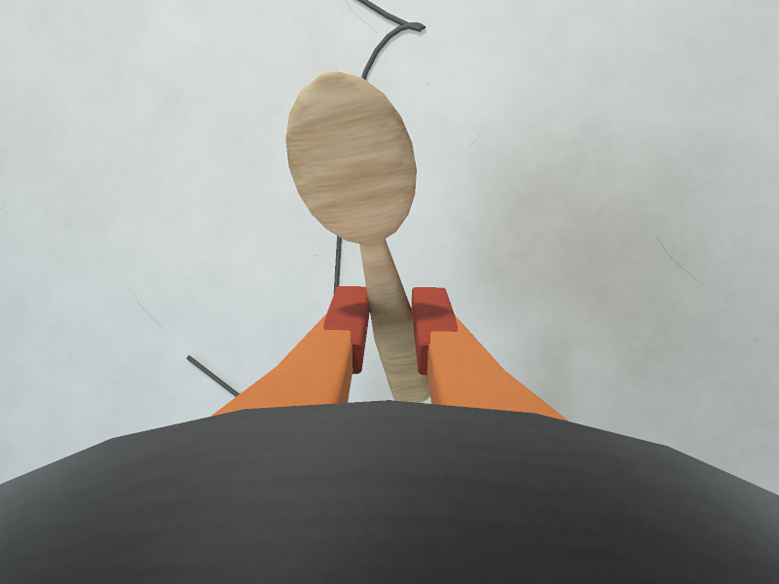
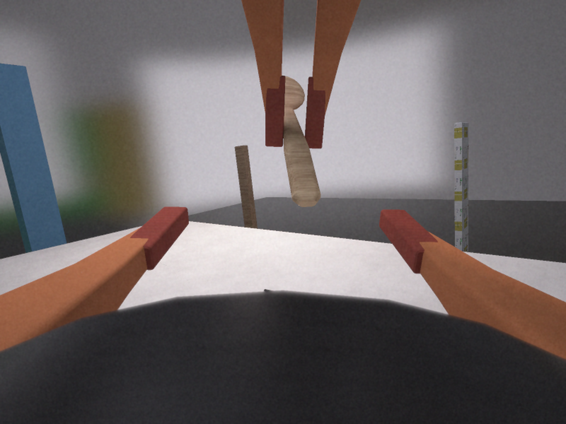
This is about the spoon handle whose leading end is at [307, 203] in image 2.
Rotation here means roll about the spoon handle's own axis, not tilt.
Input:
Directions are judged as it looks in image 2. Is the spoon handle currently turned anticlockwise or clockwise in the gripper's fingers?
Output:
Clockwise
